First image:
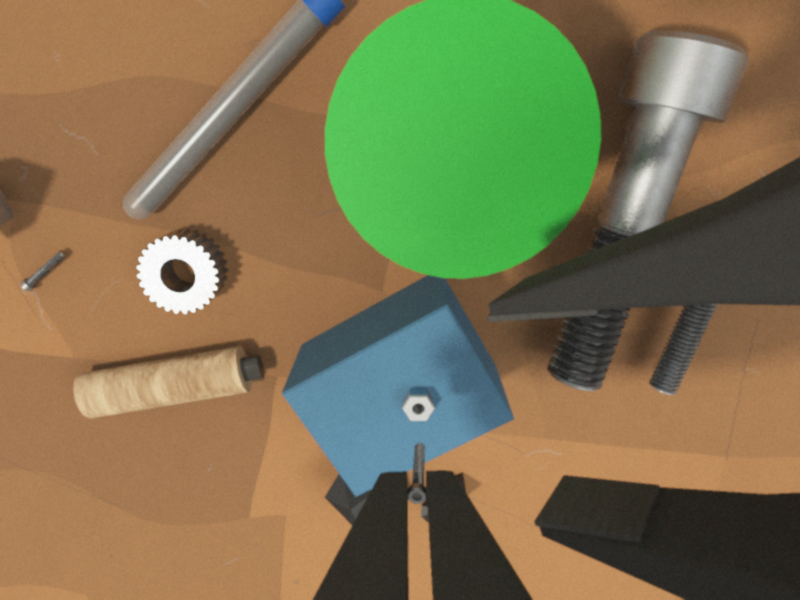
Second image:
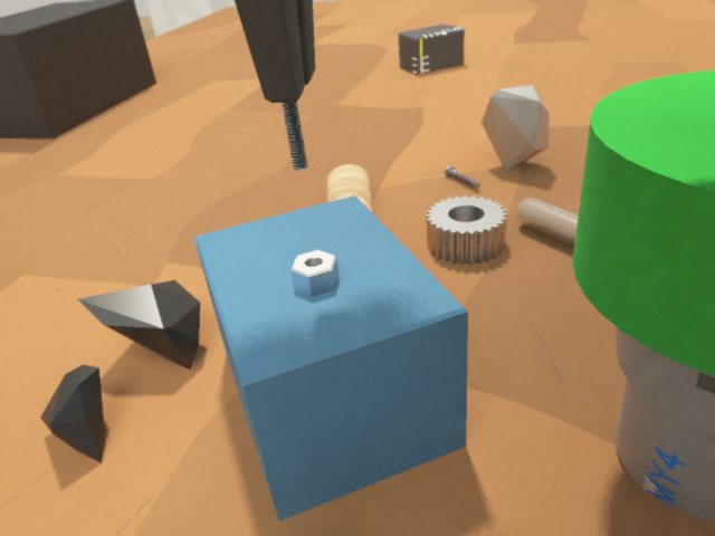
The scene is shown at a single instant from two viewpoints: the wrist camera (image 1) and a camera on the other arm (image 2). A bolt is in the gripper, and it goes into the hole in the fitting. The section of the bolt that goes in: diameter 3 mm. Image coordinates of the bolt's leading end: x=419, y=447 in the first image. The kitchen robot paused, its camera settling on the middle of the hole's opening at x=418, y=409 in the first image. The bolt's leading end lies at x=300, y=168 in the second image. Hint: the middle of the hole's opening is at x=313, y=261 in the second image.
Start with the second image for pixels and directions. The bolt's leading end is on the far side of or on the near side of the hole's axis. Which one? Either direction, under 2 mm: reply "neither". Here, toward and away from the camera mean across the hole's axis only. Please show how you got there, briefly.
The second image: tip at x=300, y=168, hole at x=313, y=261
The first image: tip at x=419, y=447, hole at x=418, y=409
Let g be the gap along the axis, d the offset away from the second image's camera, and s the offset to the right in the second image
s ≈ 0.3 mm
In the second image it looks 17.8 mm out along the axis: 0.85 g + 0.52 d = 17.8
In the first image it looks -0.1 mm across the axis (right is positive): -0.97 d - 0.23 s = -0.1
Solving: g = 20.9 mm, d = 0.0 mm
So: neither
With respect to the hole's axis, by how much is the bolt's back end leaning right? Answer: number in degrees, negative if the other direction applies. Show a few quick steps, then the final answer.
Tip at x=300, y=168
10 mm back along its center line: x=291, y=115
If it were straight, that would be at x=292, y=116
The difference has a component of 0.9 px left
At about 5.59 px/mm, that's 0.9 / 5.59 = 0.2 mm
Its back end leans asin(0.2 / 10) = 1° that way, so its tip points right
So: -1
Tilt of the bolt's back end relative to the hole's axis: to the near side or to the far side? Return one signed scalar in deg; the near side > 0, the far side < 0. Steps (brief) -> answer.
If it were straight, the bolt would be seen about 68° from end-on
It's seen about 71° from end-on
Its back end leans 71 - 68 = 3° to the far side, so its tip points to the near side
So: -3
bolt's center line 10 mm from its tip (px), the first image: x=418, y=470
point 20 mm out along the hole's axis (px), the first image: x=420, y=446
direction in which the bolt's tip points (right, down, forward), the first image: [0.07, -0.36, 0.93]
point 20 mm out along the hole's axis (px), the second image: x=299, y=172
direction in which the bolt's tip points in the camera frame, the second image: [0.12, 0.87, 0.48]
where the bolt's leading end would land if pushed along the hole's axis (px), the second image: x=314, y=261
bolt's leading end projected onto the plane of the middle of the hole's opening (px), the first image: x=418, y=408
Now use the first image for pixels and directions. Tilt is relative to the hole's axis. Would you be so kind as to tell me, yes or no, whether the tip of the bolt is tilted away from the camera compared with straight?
No
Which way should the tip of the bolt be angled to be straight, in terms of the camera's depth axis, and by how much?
Away from the camera, 2°
